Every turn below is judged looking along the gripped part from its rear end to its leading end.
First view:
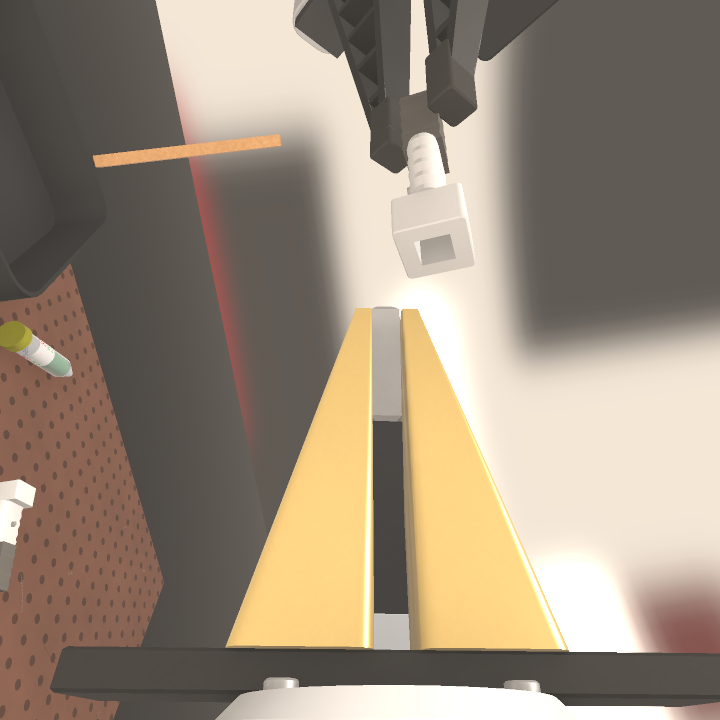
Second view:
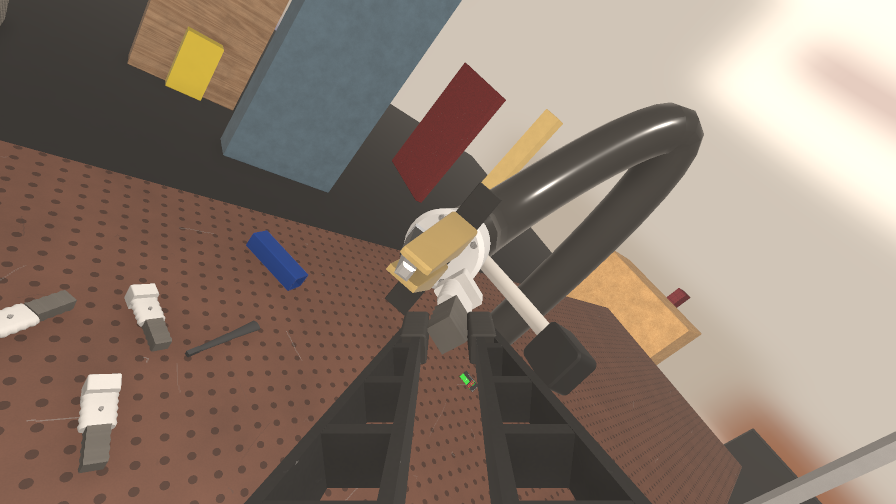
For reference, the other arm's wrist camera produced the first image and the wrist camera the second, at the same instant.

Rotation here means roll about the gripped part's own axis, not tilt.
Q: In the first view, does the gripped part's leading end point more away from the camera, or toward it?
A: Toward

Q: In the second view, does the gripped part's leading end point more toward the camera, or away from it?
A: Away

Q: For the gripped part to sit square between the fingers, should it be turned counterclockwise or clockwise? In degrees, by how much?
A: Clockwise, 32 degrees
